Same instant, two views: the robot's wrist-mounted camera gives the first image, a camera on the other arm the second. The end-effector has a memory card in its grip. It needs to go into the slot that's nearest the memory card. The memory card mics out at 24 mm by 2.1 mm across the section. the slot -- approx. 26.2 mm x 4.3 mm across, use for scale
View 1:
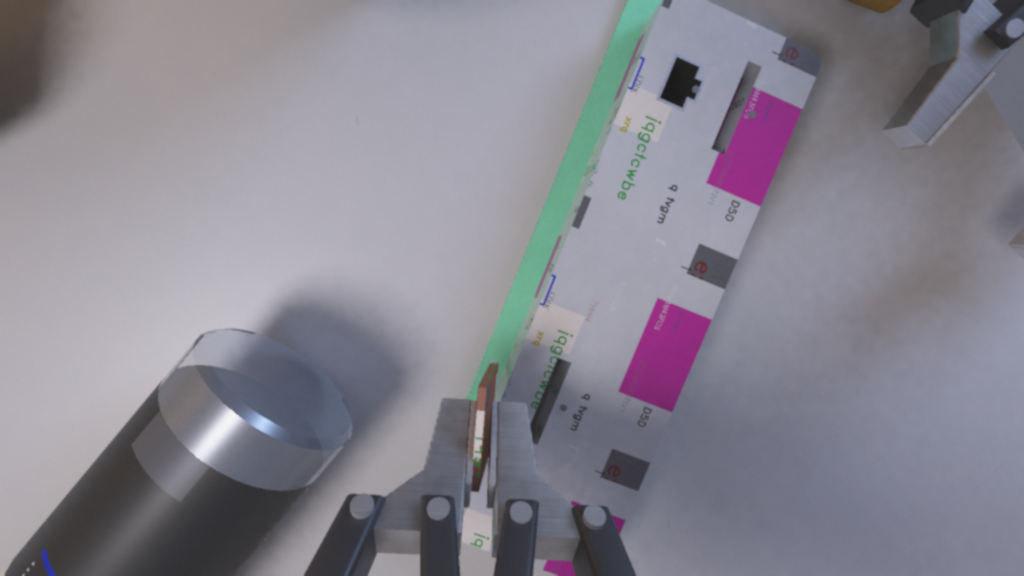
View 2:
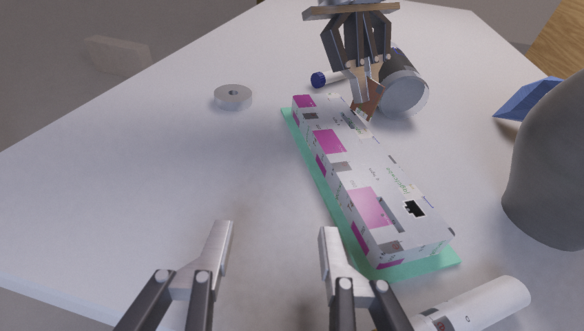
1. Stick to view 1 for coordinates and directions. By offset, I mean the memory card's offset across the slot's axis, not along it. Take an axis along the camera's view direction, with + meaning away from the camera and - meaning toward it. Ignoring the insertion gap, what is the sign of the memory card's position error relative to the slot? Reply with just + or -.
-
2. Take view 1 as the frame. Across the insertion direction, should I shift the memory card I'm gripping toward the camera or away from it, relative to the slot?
I should shift it away from the camera.
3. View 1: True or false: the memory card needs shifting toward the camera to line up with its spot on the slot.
False
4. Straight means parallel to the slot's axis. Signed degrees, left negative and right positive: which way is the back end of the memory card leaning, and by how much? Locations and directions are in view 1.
-5.7°
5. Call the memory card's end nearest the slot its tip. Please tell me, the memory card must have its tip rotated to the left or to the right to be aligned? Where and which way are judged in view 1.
To the left.
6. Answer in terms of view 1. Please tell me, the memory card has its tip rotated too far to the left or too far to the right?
Too far to the right.
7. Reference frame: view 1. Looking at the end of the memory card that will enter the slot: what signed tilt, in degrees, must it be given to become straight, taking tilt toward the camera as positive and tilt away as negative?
4.0°
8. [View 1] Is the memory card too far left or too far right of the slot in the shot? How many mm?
Left, 15.6 mm
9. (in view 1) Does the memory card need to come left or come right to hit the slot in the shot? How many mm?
Right, 15.6 mm
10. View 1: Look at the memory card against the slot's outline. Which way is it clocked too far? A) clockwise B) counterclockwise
B
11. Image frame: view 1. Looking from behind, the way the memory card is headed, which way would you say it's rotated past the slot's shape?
Counterclockwise.
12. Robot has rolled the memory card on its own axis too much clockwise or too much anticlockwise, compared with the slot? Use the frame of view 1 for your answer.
anticlockwise
